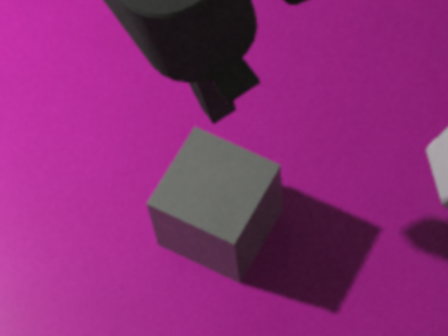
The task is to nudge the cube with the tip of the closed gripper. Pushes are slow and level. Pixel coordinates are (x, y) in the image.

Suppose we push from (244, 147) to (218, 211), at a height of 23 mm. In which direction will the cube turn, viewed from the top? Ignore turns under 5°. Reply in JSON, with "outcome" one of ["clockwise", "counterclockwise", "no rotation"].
{"outcome": "no rotation"}
